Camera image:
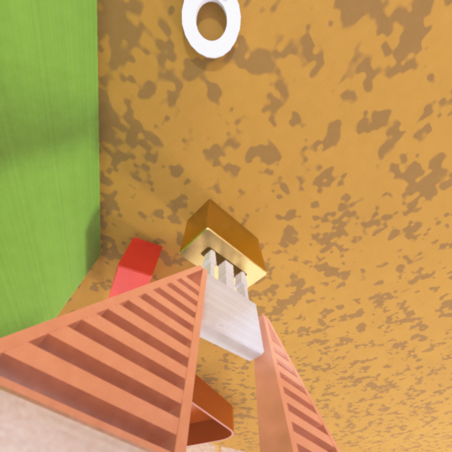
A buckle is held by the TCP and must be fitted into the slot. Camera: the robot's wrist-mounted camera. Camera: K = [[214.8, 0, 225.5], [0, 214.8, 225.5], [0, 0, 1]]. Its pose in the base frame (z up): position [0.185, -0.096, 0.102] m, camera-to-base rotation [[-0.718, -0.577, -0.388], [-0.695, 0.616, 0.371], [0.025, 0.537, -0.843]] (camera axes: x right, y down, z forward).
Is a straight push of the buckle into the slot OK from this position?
Yes. It's lined up and straight, so slide it straight in.
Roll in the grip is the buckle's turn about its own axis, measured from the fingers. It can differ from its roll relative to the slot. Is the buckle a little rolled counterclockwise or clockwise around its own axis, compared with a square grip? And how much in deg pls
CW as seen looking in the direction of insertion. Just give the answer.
0°
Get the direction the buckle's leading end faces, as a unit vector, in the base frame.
[0.01, 0.00, -1.00]
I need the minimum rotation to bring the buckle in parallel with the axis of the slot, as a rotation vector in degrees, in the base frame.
[0, 0, 0]
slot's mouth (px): [224, 264]
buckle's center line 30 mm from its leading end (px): [228, 325]
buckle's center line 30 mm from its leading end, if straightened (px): [227, 325]
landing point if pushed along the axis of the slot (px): [225, 264]
